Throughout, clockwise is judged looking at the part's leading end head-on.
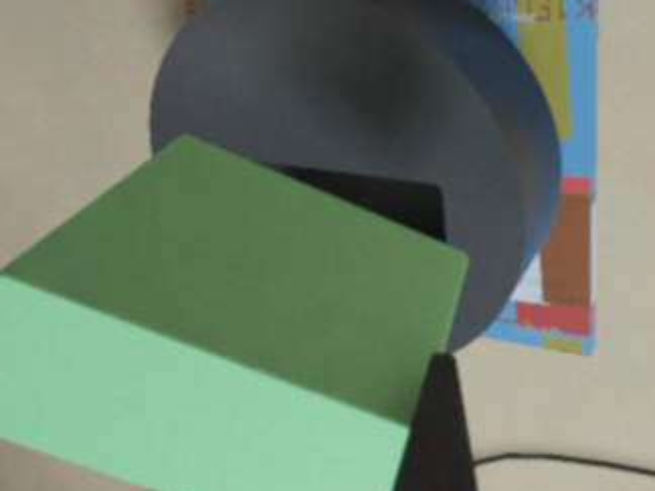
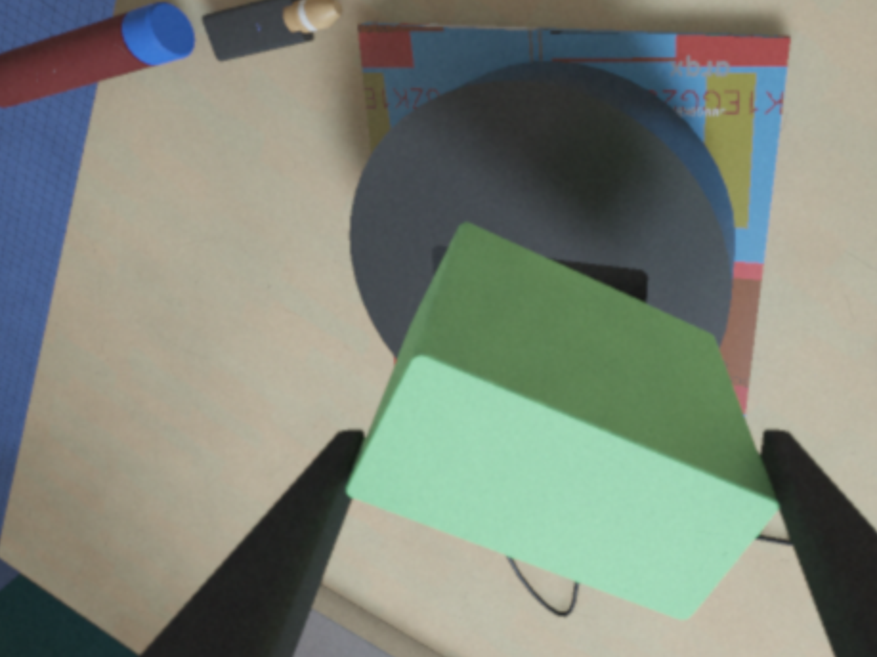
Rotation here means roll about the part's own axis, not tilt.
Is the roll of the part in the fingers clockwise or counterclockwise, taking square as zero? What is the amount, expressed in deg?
Counterclockwise, 27°
